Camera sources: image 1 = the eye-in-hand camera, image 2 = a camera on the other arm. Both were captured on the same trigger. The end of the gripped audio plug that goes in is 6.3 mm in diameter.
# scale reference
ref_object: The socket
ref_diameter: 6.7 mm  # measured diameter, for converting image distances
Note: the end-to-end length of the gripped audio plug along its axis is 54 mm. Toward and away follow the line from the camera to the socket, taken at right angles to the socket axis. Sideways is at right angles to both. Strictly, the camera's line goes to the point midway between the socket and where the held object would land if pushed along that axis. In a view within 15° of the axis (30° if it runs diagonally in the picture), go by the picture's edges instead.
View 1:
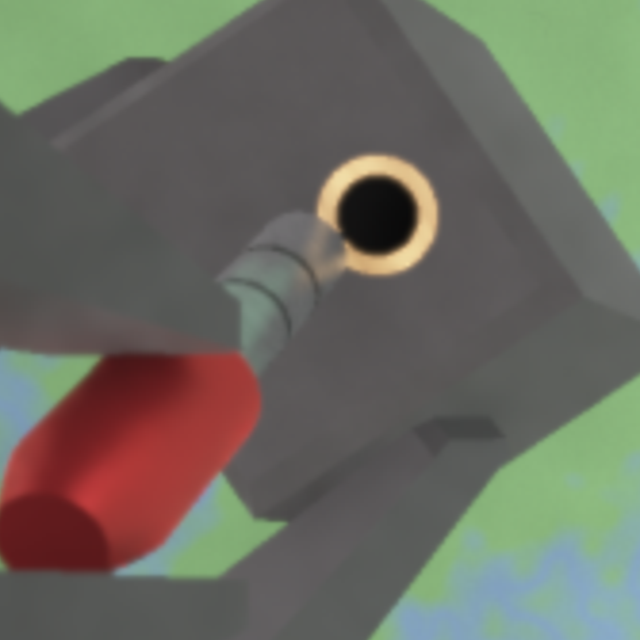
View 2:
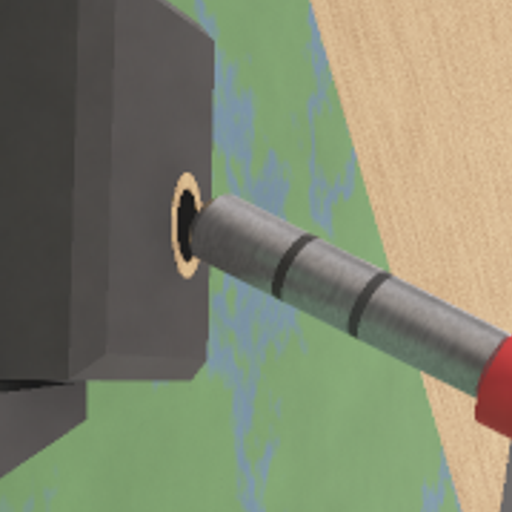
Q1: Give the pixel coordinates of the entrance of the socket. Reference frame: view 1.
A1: (377, 215)
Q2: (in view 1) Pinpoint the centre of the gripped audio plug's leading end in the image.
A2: (307, 247)
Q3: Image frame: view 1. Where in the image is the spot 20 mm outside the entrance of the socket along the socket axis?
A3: (263, 166)
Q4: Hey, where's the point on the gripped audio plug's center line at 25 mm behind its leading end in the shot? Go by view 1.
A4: (206, 363)
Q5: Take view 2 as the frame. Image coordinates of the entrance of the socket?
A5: (187, 225)
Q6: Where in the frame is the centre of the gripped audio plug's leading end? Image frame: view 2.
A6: (205, 221)
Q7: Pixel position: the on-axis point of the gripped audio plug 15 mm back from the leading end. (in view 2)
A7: (354, 296)
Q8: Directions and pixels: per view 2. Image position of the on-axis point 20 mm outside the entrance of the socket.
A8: (414, 228)
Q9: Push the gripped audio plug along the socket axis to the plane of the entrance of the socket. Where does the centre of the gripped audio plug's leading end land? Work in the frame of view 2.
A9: (169, 221)
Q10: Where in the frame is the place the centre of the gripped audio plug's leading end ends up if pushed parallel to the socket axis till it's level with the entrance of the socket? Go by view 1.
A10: (324, 253)
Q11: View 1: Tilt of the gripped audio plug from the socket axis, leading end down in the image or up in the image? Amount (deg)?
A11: up, 23.0°
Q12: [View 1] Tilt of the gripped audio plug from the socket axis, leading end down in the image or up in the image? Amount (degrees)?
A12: up, 23.0°
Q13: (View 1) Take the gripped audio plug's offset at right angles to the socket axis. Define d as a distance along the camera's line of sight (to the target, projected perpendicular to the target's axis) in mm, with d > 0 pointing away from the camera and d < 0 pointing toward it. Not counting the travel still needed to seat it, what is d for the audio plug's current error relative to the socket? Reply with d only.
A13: 2.9
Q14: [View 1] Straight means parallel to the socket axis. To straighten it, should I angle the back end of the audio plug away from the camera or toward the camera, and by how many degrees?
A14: Away from the camera, 16.7 degrees
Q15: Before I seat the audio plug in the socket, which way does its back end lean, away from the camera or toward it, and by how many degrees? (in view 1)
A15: Toward the camera, by 16.7 degrees.
